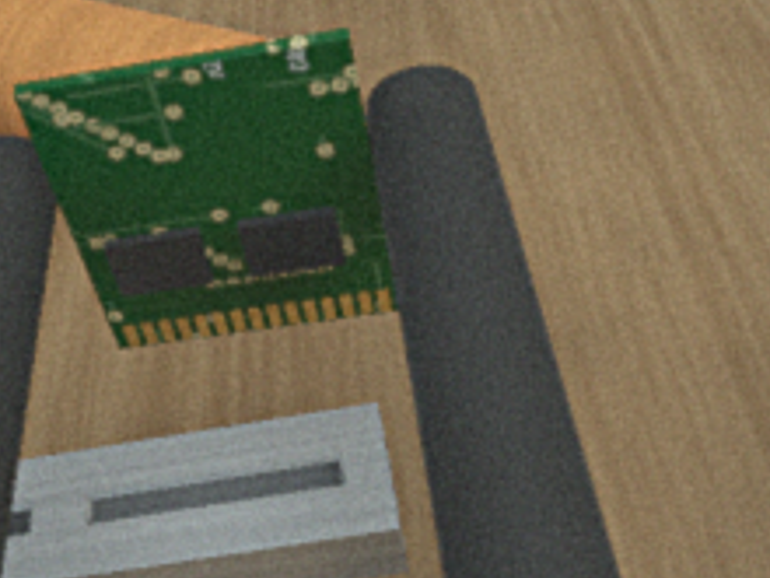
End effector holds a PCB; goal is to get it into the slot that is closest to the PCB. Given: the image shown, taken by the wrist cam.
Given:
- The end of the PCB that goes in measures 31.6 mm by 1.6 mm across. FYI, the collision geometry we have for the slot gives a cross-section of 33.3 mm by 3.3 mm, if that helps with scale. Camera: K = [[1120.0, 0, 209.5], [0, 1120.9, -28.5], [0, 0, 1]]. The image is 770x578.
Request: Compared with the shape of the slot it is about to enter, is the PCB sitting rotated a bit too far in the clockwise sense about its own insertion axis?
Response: Yes

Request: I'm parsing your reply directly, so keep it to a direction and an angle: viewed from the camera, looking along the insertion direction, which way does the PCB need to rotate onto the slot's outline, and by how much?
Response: counterclockwise 2°

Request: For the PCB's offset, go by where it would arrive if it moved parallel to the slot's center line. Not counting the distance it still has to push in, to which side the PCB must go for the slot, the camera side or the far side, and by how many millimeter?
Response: To the far side, 5.5 mm.

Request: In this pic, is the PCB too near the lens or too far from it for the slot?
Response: Too near

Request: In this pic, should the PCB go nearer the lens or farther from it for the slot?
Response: Farther

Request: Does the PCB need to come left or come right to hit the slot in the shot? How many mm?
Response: Left, 11.2 mm

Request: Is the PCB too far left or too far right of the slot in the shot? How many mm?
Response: Right, 11.2 mm

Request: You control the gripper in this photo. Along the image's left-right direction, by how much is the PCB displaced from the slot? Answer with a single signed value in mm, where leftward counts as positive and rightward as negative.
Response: -11.2 mm

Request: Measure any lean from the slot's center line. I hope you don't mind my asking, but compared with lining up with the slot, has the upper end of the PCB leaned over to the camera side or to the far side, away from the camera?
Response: Camera side

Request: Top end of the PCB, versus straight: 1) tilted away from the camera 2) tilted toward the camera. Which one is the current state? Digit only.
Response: 2

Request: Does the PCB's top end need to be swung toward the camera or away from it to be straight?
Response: The top end needs to be swung away from the camera.
